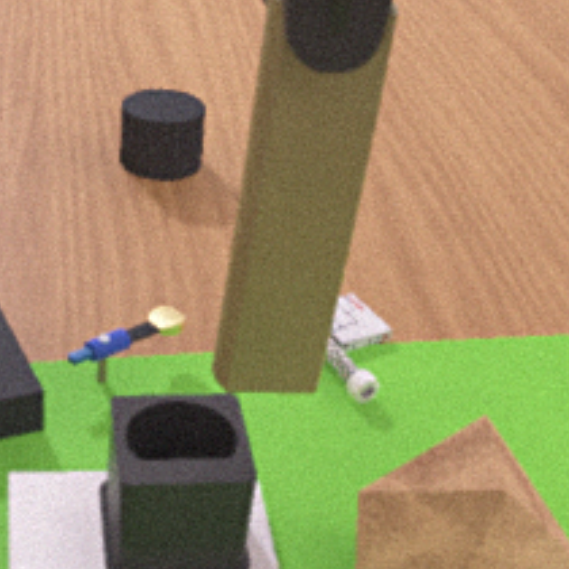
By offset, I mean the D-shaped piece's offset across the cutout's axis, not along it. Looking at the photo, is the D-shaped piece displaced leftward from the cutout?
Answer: No
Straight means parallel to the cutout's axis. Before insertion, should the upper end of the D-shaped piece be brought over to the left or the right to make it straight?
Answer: left
